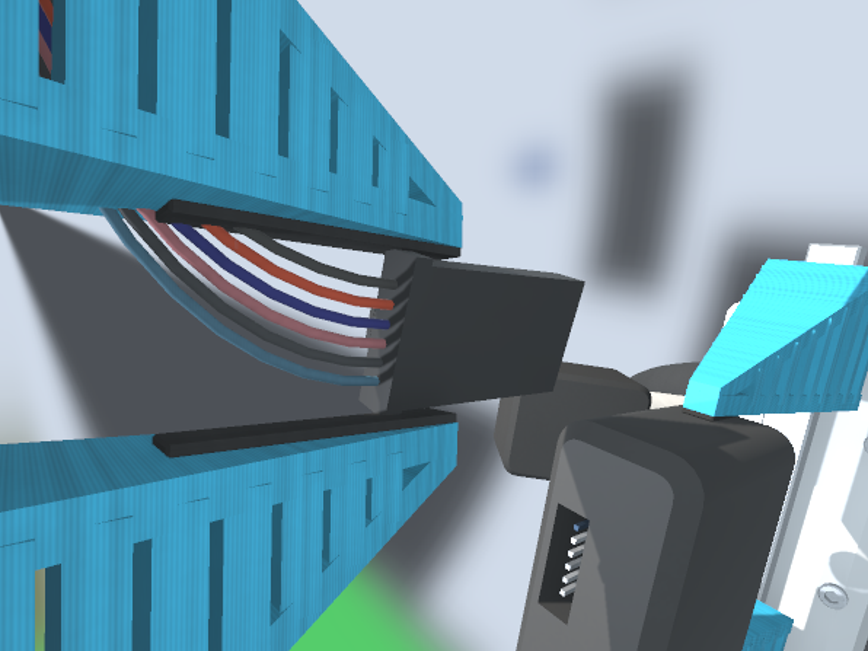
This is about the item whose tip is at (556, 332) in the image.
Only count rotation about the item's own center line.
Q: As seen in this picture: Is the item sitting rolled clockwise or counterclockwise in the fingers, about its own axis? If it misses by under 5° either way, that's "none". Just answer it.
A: Clockwise

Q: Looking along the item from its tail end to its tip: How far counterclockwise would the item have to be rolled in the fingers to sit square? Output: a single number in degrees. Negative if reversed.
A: +18

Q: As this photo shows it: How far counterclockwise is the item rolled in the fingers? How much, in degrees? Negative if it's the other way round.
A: -18

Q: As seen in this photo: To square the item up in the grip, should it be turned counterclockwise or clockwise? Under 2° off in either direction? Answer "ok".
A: Counterclockwise
